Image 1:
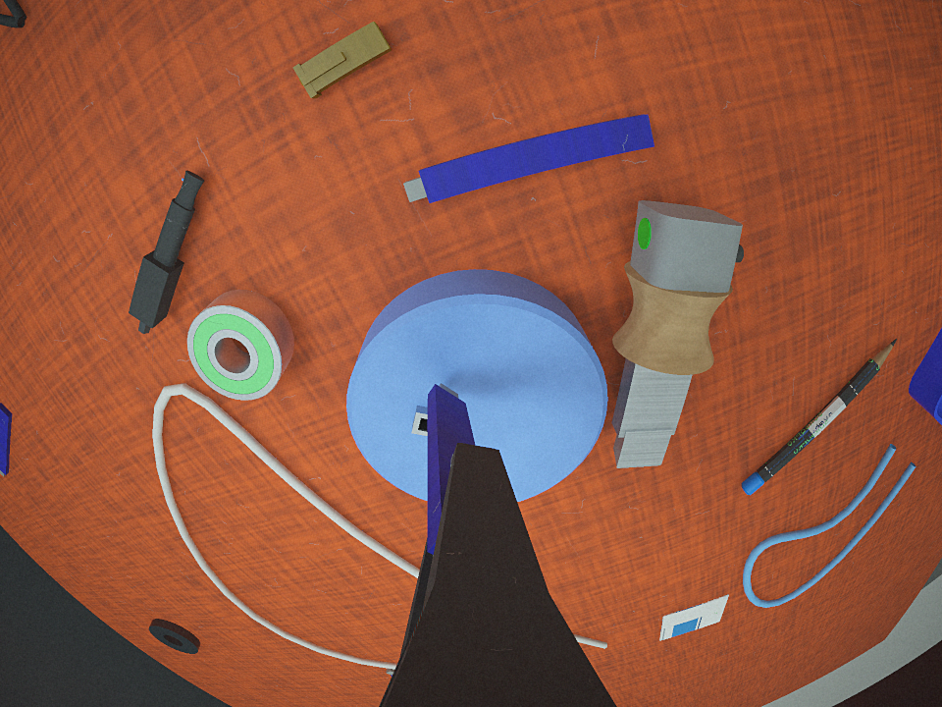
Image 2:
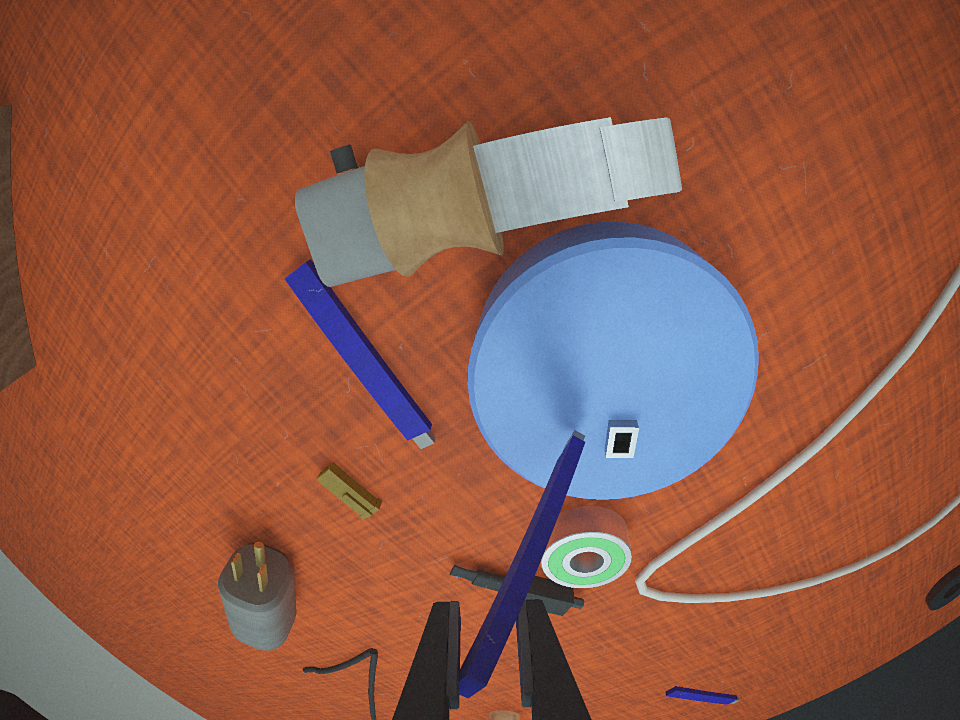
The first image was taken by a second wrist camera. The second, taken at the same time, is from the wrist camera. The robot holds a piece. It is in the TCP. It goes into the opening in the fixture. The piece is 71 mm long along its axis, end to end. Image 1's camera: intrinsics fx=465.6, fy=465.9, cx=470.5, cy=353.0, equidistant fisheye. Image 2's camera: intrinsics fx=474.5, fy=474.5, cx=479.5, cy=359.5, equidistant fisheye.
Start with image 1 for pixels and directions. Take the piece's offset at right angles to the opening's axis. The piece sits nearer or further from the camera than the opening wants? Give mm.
Nearer, 12.4 mm.

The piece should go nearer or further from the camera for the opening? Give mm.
Further, 12.4 mm.

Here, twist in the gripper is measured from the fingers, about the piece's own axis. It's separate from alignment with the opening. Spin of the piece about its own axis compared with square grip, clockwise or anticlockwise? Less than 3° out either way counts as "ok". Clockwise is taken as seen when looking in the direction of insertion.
clockwise

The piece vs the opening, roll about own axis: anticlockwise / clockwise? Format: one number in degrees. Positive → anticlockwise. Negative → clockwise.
-21

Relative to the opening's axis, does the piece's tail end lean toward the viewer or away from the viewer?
toward

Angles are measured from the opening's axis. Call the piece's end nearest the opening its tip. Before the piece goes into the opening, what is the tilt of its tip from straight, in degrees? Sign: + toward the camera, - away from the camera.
-16°

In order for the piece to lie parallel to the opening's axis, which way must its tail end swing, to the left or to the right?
left

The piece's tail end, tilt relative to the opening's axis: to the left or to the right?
right
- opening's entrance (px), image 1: (431, 426)
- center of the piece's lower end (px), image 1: (446, 392)
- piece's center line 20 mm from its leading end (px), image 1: (449, 419)
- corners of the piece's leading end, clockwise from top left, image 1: (440, 382), (458, 393), (451, 402), (434, 392)
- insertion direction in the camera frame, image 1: [-0.03, -0.48, 0.88]
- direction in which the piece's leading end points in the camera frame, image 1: [-0.09, -0.22, 0.97]
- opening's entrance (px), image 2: (622, 443)
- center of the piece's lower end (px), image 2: (575, 439)
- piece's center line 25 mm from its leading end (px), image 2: (550, 504)
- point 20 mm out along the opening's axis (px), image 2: (633, 494)
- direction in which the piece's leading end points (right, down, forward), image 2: [0.38, -0.44, 0.82]
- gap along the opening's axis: 0.8 mm
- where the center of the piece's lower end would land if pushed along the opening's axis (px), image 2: (575, 437)
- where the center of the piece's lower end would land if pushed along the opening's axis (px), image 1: (446, 391)
